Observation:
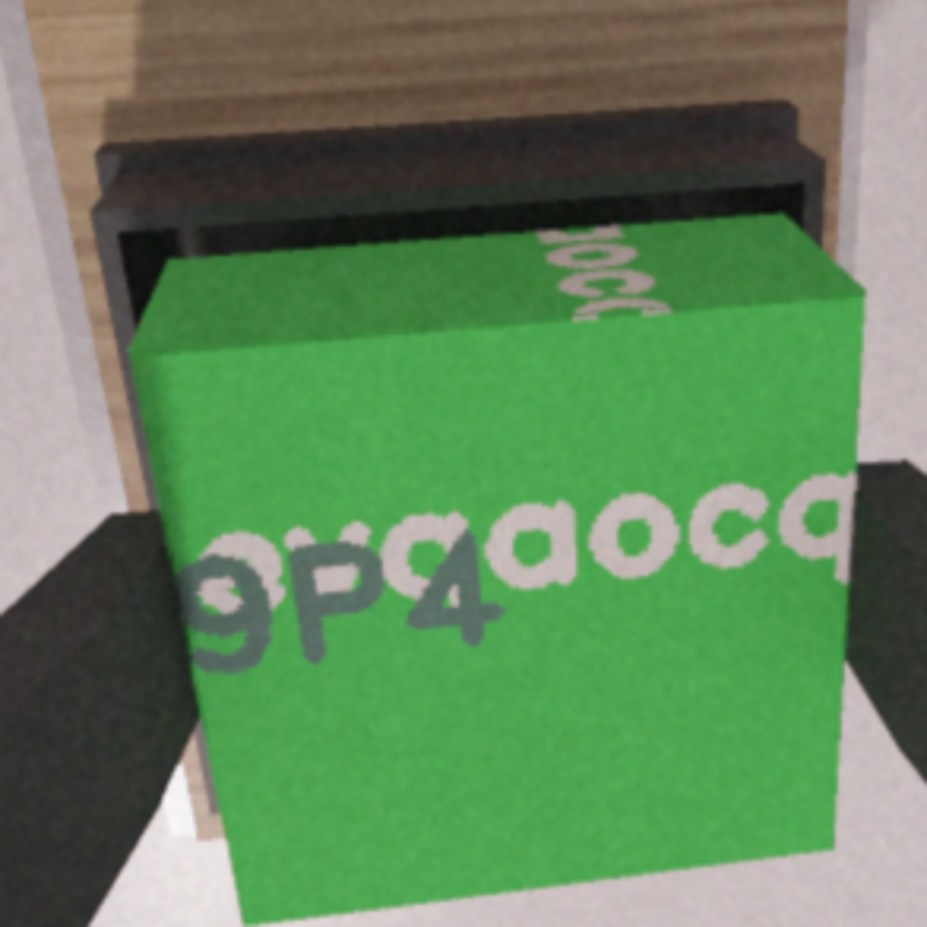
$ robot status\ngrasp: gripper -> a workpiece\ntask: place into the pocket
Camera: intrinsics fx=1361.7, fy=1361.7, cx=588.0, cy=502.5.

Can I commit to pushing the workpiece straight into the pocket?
Yes. It's lined up and straight, so push it straight in.
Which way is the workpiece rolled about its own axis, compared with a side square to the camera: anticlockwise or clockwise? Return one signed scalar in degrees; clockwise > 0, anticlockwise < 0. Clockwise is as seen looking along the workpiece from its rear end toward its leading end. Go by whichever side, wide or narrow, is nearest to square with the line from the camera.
6.9
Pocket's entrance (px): (494, 513)
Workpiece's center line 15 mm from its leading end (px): (518, 579)
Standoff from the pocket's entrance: 1 mm
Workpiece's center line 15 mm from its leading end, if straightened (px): (518, 579)
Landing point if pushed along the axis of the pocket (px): (501, 502)
